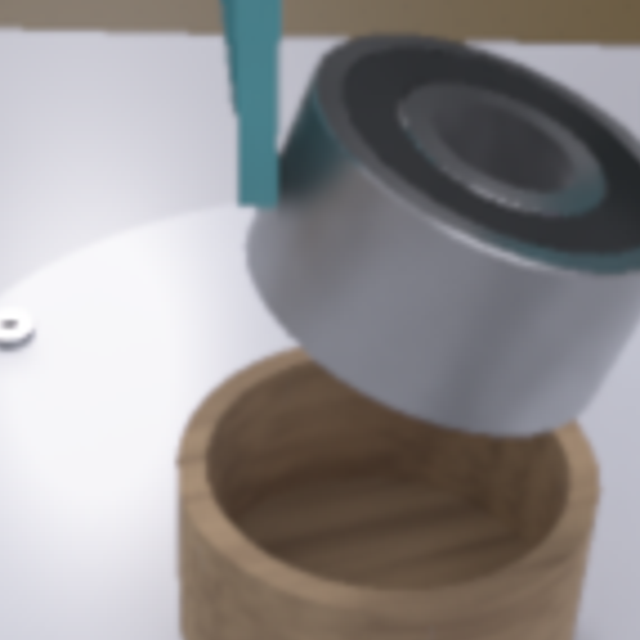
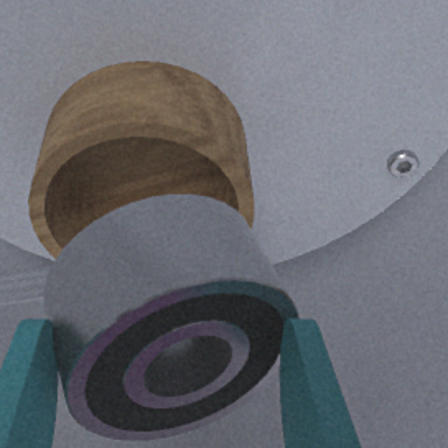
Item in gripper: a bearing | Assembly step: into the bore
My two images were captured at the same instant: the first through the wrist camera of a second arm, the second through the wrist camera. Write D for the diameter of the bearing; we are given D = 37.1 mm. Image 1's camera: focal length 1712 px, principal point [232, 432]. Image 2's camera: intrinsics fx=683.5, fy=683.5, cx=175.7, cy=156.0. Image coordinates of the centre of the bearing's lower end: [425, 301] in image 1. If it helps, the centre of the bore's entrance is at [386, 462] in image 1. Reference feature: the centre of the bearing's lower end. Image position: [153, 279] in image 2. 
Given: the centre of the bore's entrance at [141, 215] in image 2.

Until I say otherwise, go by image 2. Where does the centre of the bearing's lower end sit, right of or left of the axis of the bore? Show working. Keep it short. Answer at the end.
Leading end at [153, 279], bore at [141, 215]
Gap along the axis ≈ 18.4 mm
Pushed straight in, it lands at [155, 206]
Its miss has a component of 13.5 px right
Scale that way ≈ 5.23 px/mm
Offset = 13.5 / 5.23 = 2.6 mm
So: right
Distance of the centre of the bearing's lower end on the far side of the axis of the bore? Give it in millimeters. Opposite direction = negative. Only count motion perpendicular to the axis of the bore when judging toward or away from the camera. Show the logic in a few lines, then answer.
Image 2: leading end at [153, 279], bore at [141, 215]
Image 1: leading end at [425, 301], bore at [386, 462]
Let g be the gap along the axis, d the offset away from image 2's camera, and s the offset to the right in image 2
s ≈ 2.6 mm
In image 2 it looks 10.7 mm out along the axis: 0.68 g + 0.73 d - 0.01 s = 10.7
In image 1 it looks 15.7 mm out along the axis: 0.77 g - 0.64 d + 0.03 s = 15.7
Solving: g = 18.3 mm, d = -2.4 mm
So: -2.4
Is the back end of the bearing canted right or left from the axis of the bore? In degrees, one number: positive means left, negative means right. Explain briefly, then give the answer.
Leading end at [153, 279]
10 mm back along its center line: [171, 324]
If it were straight, that would be at [151, 327]
The difference has a component of 20.1 px right
At about 6.33 px/mm, that's 20.1 / 6.33 = 3.2 mm
Its back end leans asin(3.2 / 10) = 19° that way, so its leading end points left
So: -19
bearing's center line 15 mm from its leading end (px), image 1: [489, 174]
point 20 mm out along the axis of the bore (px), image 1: [400, 300]
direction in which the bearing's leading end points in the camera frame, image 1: [-0.32, 0.72, 0.61]
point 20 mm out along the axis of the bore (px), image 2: [137, 295]
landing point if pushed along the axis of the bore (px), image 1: [412, 448]
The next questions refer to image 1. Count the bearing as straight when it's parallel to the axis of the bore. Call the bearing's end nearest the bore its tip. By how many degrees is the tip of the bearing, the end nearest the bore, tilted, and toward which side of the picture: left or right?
18° to the left
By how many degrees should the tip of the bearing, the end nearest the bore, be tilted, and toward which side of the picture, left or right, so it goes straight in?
18° to the right
